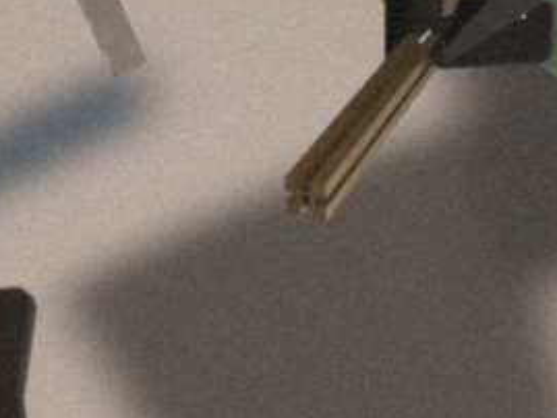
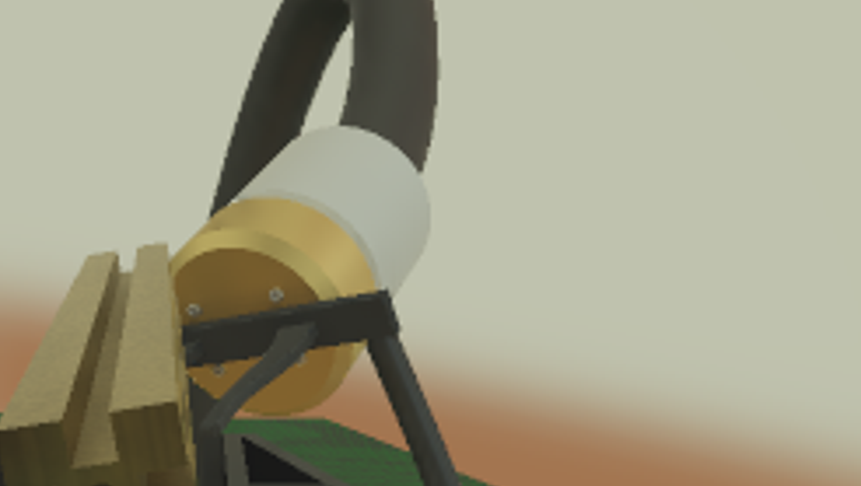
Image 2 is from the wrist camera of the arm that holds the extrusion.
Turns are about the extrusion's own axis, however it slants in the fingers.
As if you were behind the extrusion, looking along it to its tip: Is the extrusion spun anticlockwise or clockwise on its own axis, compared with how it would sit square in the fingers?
anticlockwise
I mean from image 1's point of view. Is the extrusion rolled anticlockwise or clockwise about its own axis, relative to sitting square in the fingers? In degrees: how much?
9 degrees clockwise
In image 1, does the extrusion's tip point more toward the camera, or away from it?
toward
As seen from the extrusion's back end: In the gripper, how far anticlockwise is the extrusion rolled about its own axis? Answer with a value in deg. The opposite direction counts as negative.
9
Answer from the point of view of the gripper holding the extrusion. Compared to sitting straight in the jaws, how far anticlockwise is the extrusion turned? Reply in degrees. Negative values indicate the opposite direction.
9
